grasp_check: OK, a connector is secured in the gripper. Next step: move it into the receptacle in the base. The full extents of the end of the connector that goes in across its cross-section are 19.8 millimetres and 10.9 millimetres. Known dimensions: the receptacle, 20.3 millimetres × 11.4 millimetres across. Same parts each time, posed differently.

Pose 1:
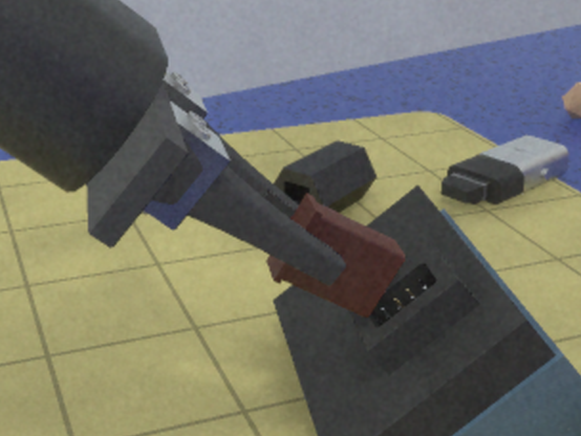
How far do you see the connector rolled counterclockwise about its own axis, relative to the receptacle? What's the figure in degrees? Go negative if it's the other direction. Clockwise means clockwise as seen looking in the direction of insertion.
0
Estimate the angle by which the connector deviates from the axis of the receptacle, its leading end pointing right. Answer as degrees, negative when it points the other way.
21
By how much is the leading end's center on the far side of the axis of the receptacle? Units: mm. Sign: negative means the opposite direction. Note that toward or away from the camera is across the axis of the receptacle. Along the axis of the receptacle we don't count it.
1.9
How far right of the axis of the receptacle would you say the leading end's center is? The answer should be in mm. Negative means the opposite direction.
-1.0
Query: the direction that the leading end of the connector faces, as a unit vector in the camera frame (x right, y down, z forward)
[0.85, 0.44, 0.28]
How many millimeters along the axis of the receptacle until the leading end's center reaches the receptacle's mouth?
6.1 mm

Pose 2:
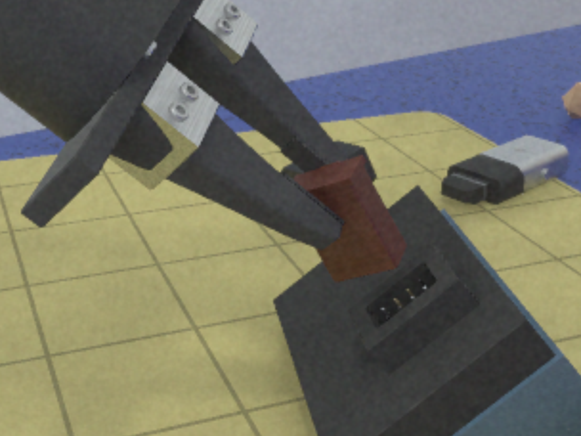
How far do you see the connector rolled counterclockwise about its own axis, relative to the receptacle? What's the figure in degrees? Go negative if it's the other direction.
-32
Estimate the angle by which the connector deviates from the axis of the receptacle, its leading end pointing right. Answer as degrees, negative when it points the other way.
-11
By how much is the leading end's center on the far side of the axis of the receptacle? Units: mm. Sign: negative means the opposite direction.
6.7
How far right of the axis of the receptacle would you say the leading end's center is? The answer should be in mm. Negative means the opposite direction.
-0.6
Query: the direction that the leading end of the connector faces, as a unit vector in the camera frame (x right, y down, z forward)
[0.48, 0.84, 0.26]
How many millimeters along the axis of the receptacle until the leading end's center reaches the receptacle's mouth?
8.9 mm

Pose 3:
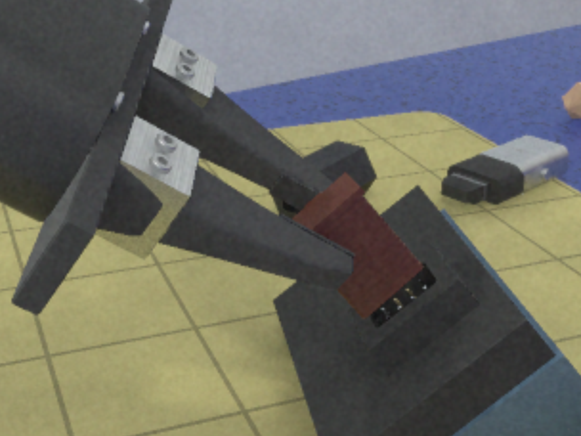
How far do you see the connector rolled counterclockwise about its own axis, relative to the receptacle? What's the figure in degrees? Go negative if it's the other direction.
5
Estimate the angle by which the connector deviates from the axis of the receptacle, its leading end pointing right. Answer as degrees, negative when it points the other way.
0
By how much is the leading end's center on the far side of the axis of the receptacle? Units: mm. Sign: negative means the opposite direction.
-8.8
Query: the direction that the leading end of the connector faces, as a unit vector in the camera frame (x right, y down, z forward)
[0.61, 0.72, 0.33]
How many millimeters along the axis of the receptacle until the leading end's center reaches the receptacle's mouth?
10.4 mm

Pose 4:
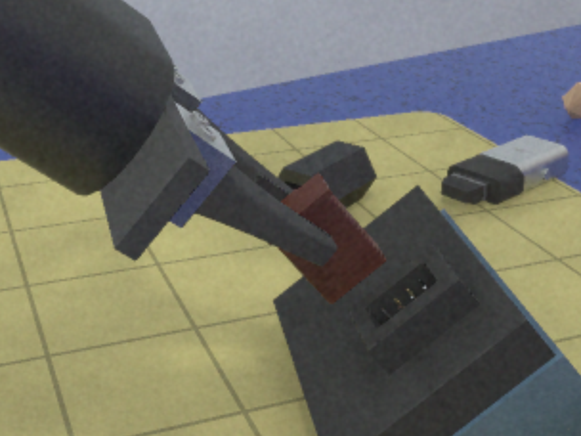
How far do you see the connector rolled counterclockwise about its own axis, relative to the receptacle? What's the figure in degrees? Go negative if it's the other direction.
0
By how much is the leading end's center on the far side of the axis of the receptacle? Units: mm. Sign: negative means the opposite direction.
15.5
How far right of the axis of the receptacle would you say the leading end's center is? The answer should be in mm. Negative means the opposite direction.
-5.7
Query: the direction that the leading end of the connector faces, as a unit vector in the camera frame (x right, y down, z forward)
[0.61, 0.70, 0.36]
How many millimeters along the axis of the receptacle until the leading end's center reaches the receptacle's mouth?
4.8 mm

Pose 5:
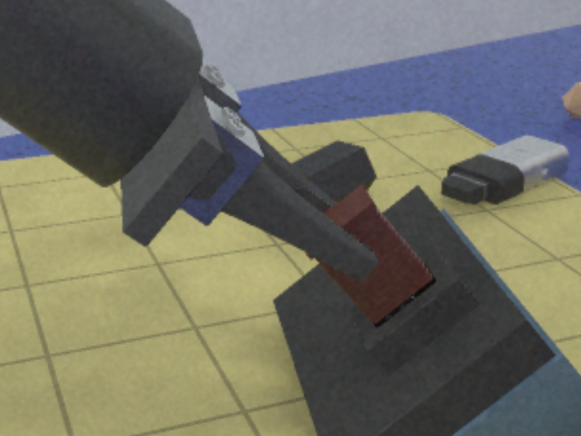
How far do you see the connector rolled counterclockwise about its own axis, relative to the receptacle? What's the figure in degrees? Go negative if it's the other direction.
0
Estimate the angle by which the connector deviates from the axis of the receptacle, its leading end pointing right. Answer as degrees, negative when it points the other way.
0
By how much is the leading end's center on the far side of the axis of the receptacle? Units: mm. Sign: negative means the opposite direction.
0.0
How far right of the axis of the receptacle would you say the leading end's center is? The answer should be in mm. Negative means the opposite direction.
0.0
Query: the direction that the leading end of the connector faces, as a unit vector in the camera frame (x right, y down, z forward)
[0.61, 0.72, 0.33]
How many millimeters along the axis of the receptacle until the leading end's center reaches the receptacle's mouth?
1.1 mm

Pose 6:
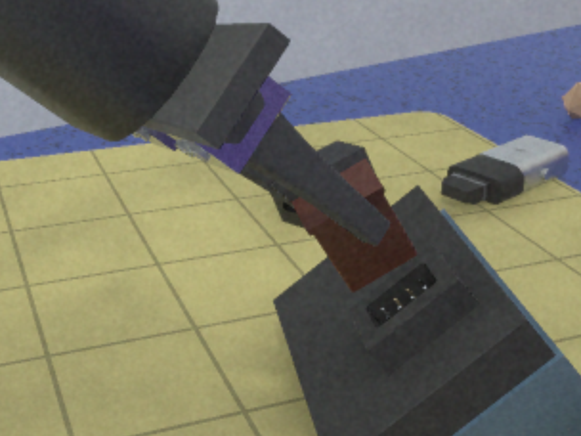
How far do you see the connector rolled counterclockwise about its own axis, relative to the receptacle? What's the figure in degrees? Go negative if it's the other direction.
-2
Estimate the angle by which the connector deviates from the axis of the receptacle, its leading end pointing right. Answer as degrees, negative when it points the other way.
-6
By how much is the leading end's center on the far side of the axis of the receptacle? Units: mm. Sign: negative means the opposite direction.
1.5
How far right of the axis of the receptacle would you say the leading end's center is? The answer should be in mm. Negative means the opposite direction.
1.4
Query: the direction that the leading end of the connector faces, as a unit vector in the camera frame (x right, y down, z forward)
[0.42, 0.67, 0.61]
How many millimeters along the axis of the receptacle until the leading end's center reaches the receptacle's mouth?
11.4 mm

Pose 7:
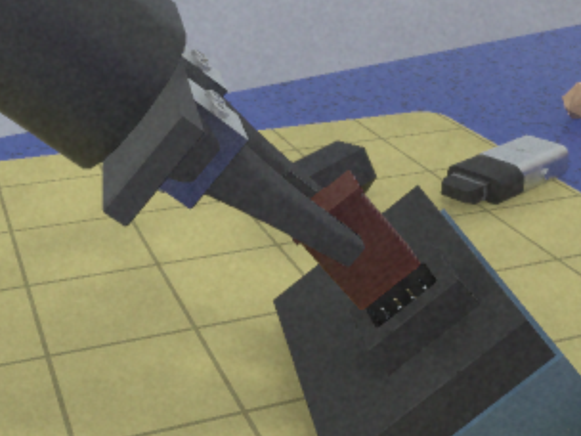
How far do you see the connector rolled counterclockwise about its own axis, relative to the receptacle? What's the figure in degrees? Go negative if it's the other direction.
0
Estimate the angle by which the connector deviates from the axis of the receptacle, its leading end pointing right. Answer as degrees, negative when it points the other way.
0
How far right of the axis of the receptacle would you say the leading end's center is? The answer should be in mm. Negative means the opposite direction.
-0.1
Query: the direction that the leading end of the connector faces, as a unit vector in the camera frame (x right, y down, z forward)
[0.61, 0.72, 0.33]
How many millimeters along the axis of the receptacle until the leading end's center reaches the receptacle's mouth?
6.6 mm

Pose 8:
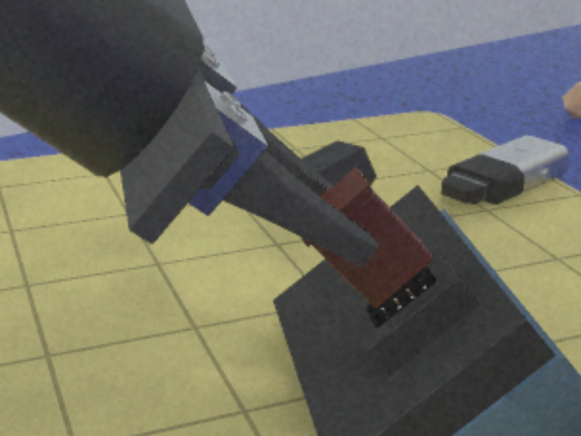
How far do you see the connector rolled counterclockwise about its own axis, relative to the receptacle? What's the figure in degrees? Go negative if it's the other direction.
0
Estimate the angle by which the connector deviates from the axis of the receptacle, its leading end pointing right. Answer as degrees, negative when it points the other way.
3
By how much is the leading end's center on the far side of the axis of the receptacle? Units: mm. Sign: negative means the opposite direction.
-3.0
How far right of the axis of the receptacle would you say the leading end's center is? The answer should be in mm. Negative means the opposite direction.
3.2
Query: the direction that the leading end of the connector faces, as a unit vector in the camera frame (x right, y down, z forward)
[0.65, 0.68, 0.35]
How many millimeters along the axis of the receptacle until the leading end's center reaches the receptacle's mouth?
6.9 mm
